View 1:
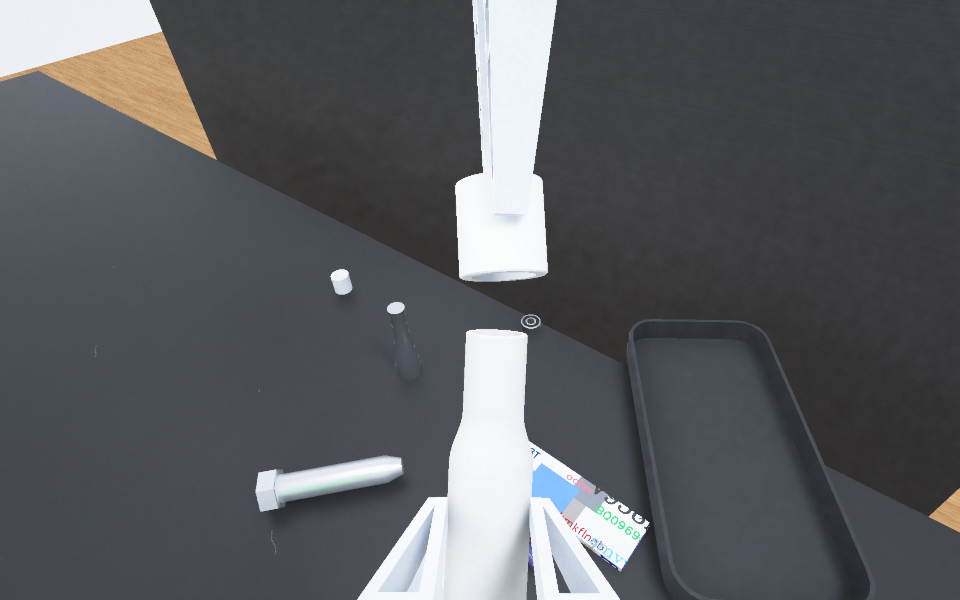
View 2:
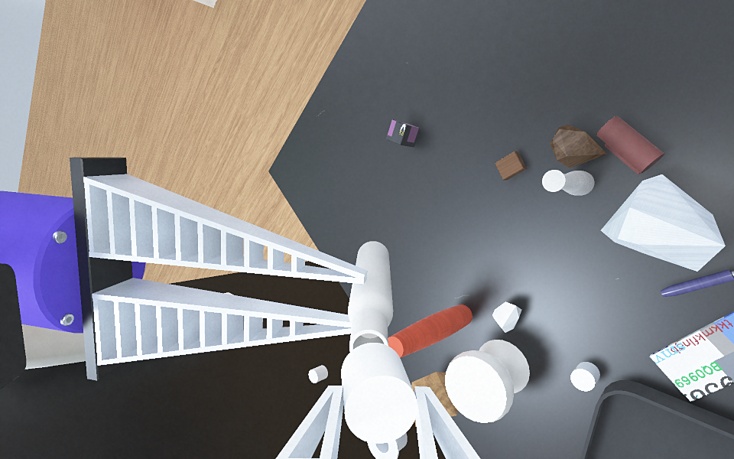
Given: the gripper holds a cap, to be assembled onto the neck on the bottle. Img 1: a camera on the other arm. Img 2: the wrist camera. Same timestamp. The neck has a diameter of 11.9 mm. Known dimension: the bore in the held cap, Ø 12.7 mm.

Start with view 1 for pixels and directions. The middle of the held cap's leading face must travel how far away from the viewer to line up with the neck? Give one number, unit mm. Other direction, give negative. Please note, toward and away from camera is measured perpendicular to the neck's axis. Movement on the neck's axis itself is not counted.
-1.3
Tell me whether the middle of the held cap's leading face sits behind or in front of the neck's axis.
Behind
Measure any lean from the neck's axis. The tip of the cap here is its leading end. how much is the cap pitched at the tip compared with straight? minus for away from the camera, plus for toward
+7°
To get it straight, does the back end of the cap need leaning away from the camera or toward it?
Toward the camera
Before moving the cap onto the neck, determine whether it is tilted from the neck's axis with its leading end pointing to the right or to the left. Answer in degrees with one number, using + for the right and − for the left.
6
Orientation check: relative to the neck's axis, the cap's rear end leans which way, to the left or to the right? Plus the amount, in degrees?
Left, 6°
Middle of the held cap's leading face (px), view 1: x=503, y=276
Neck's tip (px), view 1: x=496, y=332
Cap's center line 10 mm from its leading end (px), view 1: x=500, y=226
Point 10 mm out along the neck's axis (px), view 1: x=499, y=281
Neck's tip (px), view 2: x=368, y=347
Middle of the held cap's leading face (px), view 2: x=372, y=371
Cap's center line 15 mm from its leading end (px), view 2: x=379, y=401
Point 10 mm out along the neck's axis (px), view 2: x=367, y=366
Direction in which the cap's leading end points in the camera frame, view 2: [-0.11, -0.15, 0.98]
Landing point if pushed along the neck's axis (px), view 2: x=372, y=350
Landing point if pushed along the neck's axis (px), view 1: x=501, y=332
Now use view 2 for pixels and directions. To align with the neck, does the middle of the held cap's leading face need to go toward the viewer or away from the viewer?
Toward
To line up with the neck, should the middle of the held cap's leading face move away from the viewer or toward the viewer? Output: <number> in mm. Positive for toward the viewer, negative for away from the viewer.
0.9
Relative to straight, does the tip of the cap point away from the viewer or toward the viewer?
away
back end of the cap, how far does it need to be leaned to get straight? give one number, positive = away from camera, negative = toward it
+5°
